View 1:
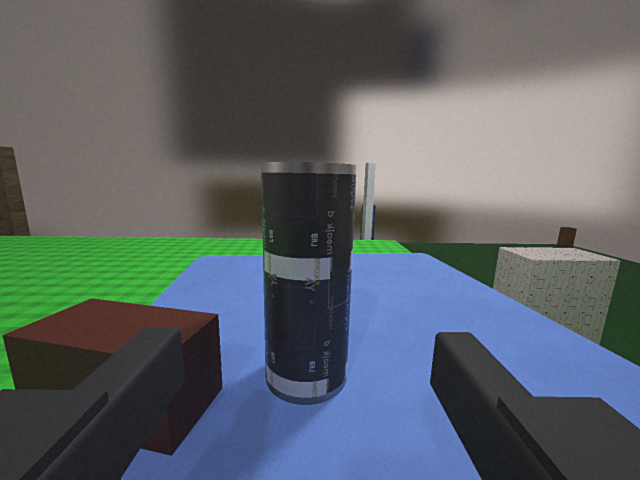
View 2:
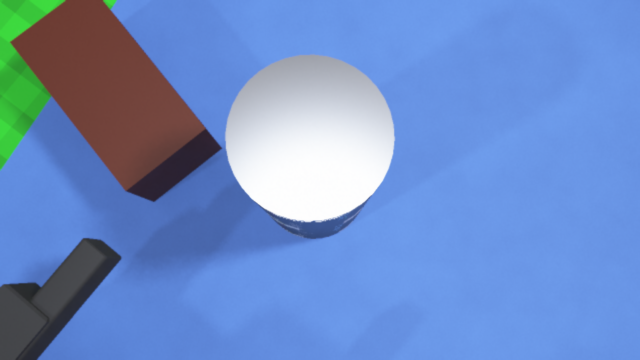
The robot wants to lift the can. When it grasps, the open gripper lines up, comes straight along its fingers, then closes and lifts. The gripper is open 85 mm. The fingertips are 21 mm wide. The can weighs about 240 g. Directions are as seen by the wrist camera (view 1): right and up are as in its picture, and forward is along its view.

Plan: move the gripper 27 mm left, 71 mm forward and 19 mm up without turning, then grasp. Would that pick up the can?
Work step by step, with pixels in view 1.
Open fingertips: [194, 275] and [339, 277]
Their height above the table: 70 mm
Way in: a finger hits the can at [342, 270].
Answer: No.

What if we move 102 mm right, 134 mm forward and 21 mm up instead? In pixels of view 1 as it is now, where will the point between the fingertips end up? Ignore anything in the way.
[441, 264]

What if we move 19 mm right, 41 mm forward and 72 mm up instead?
[351, 173]

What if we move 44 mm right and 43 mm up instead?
[436, 232]

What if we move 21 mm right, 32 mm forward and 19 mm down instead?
[356, 370]

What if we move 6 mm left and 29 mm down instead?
[292, 442]

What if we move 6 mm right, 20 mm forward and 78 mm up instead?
[325, 148]

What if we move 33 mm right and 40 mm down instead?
[405, 474]

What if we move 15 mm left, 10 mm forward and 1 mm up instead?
[268, 344]
